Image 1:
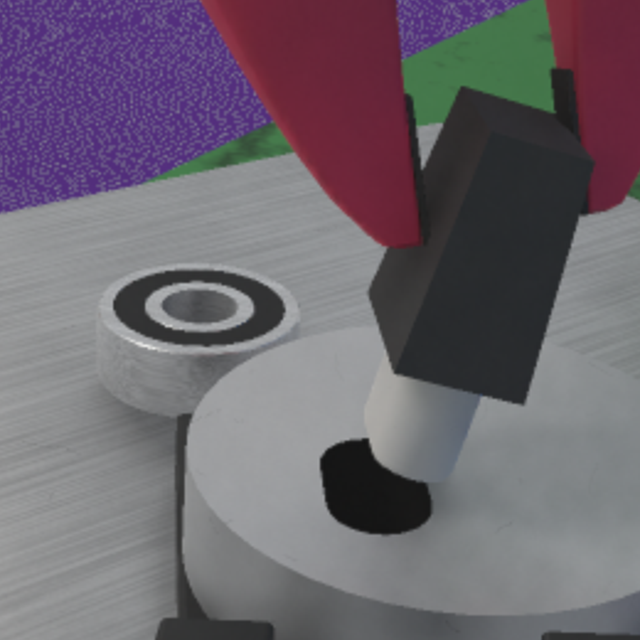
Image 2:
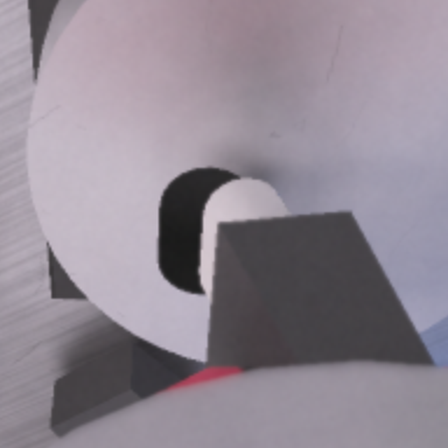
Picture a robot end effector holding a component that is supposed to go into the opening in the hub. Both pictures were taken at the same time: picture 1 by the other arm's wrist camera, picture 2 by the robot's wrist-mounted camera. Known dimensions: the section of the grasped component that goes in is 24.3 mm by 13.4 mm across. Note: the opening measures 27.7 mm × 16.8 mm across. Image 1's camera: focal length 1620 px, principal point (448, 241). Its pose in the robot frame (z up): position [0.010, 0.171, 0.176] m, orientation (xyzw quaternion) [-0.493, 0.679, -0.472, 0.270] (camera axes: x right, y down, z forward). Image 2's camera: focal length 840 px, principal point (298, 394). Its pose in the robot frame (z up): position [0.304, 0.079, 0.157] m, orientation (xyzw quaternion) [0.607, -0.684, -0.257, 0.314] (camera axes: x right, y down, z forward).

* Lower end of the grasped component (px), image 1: (405, 445)
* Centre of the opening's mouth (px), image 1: (375, 484)
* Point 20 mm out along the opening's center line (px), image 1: (385, 374)
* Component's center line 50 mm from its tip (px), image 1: (511, 160)
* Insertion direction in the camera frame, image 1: [-0.10, 0.91, 0.41]
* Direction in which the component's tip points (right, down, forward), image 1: [-0.33, 0.90, 0.29]
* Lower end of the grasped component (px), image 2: (237, 238)
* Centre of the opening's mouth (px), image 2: (206, 235)
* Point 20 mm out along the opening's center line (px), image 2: (211, 310)
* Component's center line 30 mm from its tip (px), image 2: (301, 349)
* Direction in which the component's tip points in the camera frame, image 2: [-0.37, -0.67, 0.65]
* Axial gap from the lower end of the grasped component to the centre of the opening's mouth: 5.2 mm
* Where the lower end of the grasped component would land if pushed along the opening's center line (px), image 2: (235, 220)
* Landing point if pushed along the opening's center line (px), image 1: (402, 472)

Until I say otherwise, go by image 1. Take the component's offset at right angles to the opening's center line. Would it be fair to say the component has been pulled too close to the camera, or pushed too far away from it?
pushed

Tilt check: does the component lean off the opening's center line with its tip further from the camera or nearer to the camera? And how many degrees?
Nearer, 6°

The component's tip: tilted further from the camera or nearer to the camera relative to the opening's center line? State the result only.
Nearer

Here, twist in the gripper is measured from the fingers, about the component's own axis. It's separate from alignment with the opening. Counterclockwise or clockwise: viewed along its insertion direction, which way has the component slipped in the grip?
It has slipped clockwise in the grip.

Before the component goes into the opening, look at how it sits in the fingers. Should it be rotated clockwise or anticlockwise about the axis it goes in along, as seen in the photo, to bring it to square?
It should be rotated anticlockwise.

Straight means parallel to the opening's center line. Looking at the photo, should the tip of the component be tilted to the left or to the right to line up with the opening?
To the right.

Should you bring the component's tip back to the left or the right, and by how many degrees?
The right, 13°

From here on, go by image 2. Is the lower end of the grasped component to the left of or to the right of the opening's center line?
Right

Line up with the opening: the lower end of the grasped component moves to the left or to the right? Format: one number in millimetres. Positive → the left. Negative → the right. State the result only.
5.4
